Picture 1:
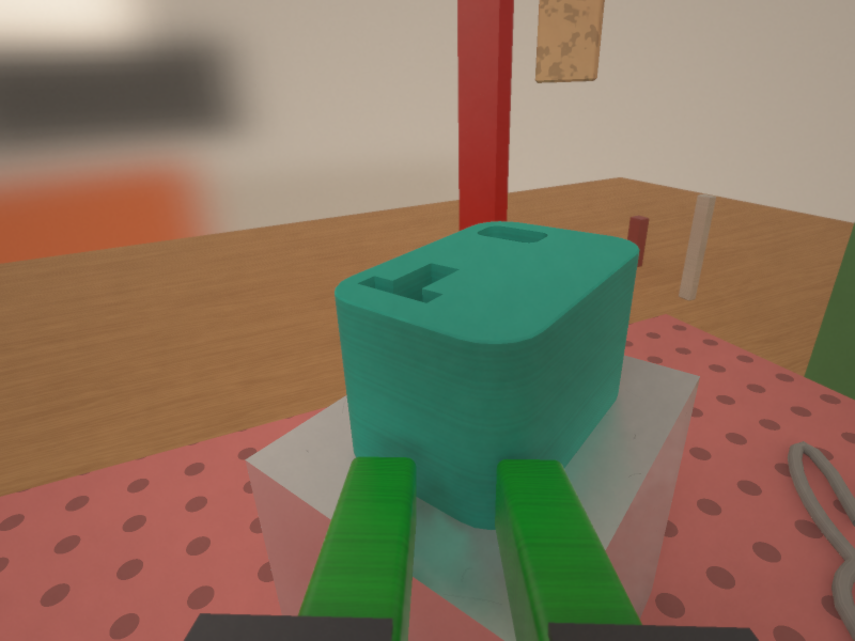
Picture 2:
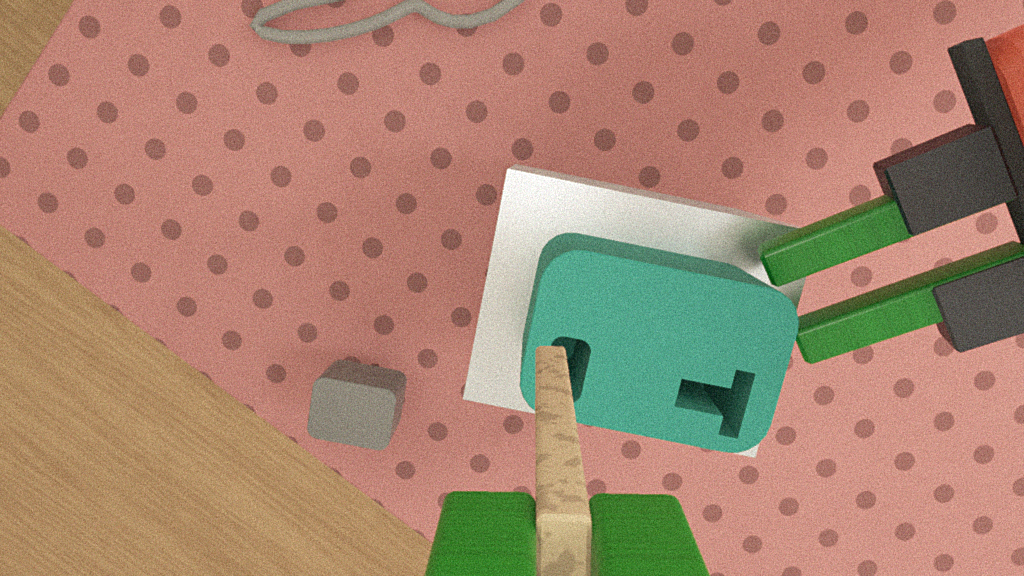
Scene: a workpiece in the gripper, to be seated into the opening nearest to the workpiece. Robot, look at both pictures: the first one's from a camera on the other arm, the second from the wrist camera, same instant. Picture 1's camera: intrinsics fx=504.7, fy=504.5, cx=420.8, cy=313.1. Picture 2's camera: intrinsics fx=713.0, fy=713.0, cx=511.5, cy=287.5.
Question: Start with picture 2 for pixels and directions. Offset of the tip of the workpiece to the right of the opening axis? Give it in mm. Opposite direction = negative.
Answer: -4.7
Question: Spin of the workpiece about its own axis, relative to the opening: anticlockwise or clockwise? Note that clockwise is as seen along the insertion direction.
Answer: Anticlockwise
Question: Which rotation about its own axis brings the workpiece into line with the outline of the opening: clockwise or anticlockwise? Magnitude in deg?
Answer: 11 degrees clockwise
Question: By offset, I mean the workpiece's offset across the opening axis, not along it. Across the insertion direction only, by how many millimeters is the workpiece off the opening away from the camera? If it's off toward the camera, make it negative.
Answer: -12.7 mm
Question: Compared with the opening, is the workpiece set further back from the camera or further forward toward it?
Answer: Further forward
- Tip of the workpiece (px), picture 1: (565, 82)
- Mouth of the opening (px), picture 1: (511, 233)
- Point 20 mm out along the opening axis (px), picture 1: (514, 169)
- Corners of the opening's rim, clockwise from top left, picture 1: (472, 233), (493, 224), (552, 233), (533, 244)
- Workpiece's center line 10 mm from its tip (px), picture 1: (568, 41)
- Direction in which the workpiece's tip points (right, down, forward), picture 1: [0.04, 0.91, 0.42]
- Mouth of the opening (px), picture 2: (566, 370)
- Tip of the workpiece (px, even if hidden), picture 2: (550, 376)
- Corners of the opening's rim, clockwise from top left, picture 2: (553, 334), (593, 342), (578, 405), (539, 397)
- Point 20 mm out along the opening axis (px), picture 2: (569, 391)
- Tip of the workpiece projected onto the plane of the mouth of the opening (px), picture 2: (547, 333)
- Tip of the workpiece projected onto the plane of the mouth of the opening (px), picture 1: (554, 232)
